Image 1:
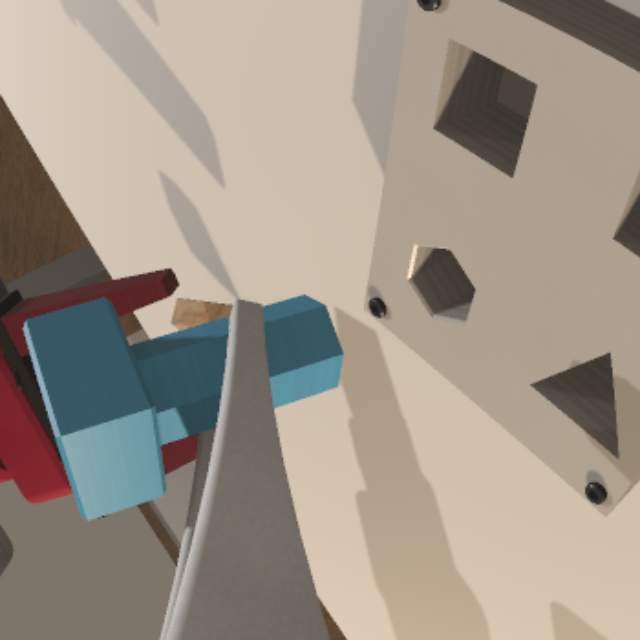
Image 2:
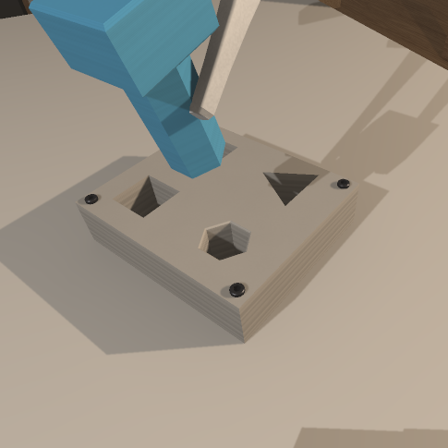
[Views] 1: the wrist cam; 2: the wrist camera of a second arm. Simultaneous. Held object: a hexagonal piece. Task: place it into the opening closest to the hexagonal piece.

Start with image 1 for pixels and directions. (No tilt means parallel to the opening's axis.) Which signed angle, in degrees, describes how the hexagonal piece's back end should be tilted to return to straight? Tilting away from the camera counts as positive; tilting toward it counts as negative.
-8°
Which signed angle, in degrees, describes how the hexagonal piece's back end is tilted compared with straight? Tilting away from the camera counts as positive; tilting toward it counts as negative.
+8°
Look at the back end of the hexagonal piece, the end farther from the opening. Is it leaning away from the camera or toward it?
Away
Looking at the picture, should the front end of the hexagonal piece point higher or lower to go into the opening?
higher
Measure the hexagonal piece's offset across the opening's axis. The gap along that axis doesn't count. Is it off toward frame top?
Yes
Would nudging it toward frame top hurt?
Yes
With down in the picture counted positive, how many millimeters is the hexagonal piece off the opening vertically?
-3 mm
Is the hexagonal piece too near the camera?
Yes
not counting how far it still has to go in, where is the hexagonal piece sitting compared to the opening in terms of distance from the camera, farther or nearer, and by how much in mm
nearer, 5 mm
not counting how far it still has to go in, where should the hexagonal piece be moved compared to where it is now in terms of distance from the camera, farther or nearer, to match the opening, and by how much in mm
farther, 5 mm
